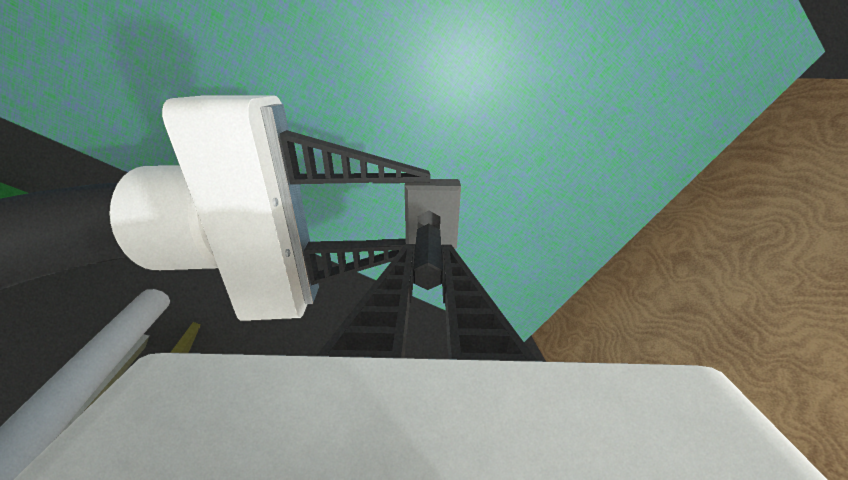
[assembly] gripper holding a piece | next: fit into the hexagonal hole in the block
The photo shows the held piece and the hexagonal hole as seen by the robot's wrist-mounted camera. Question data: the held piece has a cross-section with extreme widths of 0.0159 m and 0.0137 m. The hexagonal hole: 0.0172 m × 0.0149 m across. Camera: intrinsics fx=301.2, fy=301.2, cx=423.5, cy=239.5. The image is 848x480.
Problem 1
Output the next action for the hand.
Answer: It's lined up and straight, so push it straight in.
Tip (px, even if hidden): [428, 234]
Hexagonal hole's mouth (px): [428, 222]
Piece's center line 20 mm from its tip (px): [428, 251]
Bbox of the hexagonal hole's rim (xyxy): [417, 211, 440, 233]
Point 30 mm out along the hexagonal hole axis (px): [428, 245]
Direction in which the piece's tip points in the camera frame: [0.02, -0.47, 0.88]
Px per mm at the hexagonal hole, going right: 1.5
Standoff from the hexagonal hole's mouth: 0.0174 m
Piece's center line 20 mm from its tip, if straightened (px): [428, 251]
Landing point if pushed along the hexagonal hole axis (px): [428, 222]
